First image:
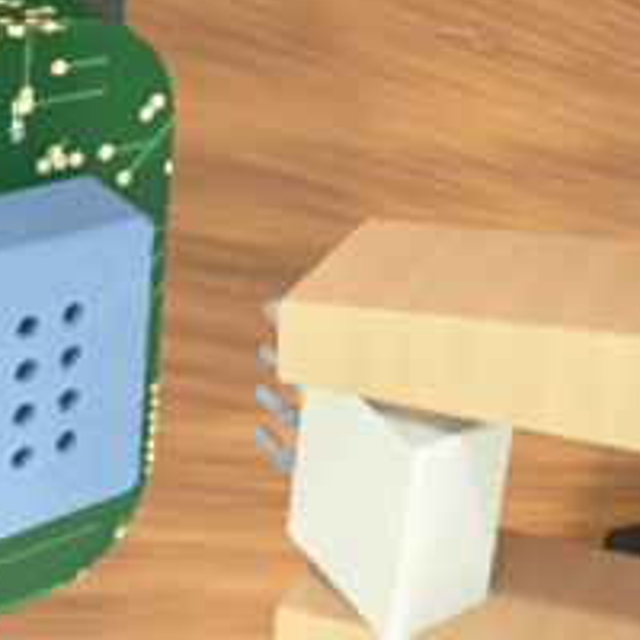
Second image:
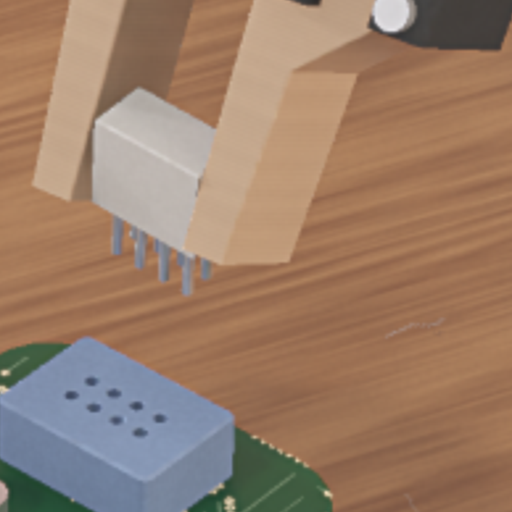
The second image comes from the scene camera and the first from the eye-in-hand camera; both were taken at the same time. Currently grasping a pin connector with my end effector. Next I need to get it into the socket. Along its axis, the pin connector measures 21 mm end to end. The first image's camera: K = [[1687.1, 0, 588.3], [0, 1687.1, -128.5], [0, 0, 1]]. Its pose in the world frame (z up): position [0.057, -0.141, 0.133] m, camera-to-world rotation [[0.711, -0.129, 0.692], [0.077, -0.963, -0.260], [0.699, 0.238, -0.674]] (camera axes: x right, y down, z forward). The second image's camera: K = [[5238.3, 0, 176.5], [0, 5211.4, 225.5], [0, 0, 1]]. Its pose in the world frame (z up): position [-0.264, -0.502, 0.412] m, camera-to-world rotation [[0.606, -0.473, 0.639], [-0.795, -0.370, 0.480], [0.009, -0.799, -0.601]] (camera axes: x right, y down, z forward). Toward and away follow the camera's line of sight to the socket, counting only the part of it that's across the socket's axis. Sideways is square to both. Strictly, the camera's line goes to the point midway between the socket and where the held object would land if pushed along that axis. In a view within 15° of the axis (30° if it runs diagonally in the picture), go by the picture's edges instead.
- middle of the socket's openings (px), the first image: (49, 386)
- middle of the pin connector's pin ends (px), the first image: (286, 363)
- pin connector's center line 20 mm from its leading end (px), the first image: (448, 524)
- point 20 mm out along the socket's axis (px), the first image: (197, 522)
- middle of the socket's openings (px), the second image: (115, 405)
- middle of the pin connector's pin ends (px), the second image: (161, 263)
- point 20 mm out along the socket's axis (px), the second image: (116, 269)
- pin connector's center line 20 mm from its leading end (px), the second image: (167, 135)
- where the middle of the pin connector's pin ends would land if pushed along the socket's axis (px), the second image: (160, 343)
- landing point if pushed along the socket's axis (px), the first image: (199, 297)
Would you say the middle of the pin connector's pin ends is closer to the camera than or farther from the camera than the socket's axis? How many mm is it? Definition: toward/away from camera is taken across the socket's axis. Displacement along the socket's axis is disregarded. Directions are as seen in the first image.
farther, 5.7 mm
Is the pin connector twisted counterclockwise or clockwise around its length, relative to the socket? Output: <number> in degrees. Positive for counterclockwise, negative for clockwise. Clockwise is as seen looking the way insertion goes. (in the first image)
1.9
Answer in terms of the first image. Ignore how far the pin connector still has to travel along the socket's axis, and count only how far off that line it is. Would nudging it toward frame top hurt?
Yes
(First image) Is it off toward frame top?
Yes
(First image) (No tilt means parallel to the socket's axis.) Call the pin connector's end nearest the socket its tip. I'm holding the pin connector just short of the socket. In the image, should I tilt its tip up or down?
Down
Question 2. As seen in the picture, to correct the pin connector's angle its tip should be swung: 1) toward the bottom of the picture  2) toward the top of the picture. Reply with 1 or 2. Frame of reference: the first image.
1
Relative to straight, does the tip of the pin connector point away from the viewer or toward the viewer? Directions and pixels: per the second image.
away
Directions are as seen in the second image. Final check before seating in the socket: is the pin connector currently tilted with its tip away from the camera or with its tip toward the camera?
It is tilted with its tip 5.5° away from the camera.
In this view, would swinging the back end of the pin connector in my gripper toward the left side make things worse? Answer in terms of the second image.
No
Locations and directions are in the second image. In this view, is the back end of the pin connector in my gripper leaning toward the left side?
No
